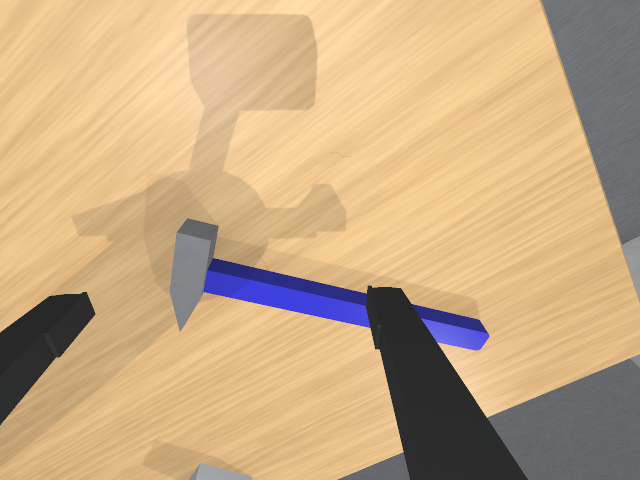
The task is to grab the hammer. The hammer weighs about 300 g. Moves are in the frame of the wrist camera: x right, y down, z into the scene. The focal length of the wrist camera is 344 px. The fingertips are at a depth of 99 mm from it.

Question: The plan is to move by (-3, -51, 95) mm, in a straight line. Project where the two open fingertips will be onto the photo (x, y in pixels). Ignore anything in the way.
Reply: (198, 181) and (339, 179)

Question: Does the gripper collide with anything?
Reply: No
